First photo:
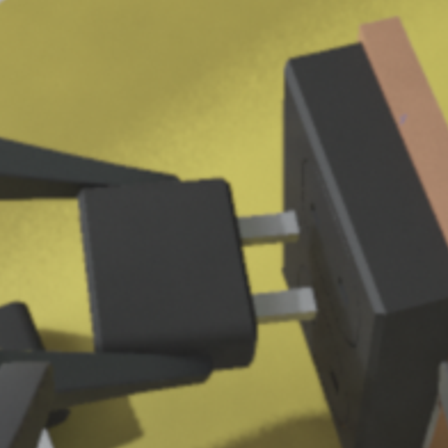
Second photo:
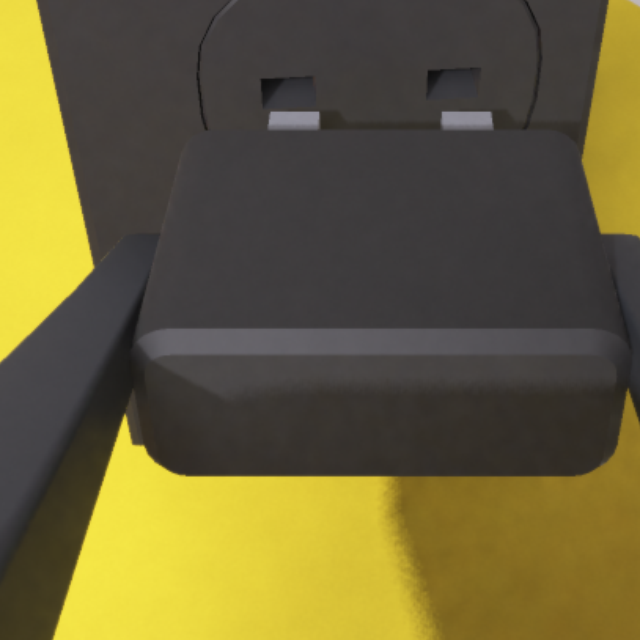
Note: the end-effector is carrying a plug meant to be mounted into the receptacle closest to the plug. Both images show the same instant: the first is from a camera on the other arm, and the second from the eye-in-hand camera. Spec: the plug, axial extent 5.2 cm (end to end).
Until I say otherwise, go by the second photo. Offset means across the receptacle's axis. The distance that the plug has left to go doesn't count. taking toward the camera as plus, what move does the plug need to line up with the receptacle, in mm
+1.3 mm
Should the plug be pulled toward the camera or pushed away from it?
pulled
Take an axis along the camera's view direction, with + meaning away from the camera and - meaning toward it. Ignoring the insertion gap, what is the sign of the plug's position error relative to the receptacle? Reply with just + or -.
+
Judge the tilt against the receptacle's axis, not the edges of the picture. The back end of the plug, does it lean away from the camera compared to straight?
No
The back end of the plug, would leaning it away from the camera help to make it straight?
Yes
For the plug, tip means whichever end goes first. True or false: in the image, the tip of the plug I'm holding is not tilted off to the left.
True
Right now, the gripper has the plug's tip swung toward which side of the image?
Right
